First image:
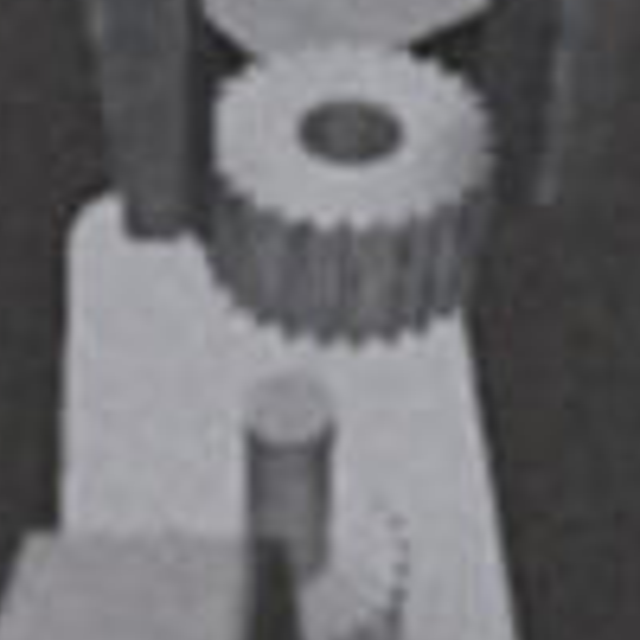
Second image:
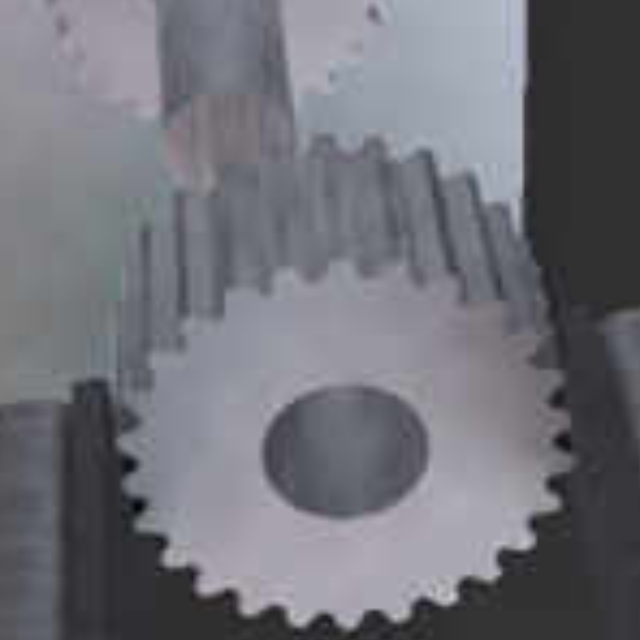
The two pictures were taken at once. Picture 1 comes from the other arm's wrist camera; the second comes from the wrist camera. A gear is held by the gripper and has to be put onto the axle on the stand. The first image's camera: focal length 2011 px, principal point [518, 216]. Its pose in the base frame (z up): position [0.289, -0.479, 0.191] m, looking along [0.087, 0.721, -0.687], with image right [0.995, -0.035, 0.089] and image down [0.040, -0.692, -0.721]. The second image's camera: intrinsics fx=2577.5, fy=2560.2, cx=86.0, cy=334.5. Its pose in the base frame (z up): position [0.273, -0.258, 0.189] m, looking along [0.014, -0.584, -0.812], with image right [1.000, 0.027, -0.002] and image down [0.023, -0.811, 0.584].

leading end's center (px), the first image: [346, 249]
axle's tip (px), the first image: [289, 407]
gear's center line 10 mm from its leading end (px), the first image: [349, 166]
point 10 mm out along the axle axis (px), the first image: [290, 337]
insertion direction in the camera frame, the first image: [-0.09, 0.72, 0.69]
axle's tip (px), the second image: [230, 147]
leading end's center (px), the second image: [327, 318]
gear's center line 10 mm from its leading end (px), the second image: [340, 413]
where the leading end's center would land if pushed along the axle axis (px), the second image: [304, 137]
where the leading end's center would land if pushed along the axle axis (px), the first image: [340, 401]
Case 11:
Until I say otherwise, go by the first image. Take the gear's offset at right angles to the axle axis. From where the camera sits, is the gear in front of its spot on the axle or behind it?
behind
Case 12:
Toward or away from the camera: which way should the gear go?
Toward the camera
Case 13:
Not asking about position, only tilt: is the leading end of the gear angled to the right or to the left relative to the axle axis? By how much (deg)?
0°
